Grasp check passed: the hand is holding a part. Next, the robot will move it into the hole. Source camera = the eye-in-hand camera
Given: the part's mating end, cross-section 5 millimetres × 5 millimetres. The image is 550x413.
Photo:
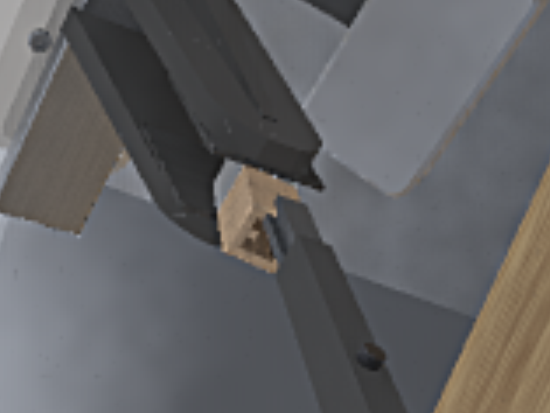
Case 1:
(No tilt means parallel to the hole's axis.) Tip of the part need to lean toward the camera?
No
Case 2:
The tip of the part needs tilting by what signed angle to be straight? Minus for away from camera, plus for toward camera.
-6°
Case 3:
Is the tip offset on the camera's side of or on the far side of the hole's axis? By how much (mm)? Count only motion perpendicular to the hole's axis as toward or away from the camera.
camera's side, 4.7 mm
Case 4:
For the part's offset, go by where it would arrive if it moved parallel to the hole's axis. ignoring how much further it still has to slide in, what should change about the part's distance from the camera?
make it farther
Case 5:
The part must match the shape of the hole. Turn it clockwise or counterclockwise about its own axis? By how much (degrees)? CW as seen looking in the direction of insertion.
Hard to tell from this view: somewhere between 25° clockwise and 3° counterclockwise. I'd look again from closer, or from another side.
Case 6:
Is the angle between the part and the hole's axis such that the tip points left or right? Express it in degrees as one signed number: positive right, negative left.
-4
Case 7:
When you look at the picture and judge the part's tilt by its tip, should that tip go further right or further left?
The tip should go further right.
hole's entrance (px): [264, 239]
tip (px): [284, 212]
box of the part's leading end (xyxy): [263, 193, 305, 230]
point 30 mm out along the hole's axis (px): [287, 347]
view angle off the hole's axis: 29°
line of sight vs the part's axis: 34°
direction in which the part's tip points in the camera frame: [-0.16, -0.66, 0.74]
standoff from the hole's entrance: 1.8 mm
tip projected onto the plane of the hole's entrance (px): [282, 206]
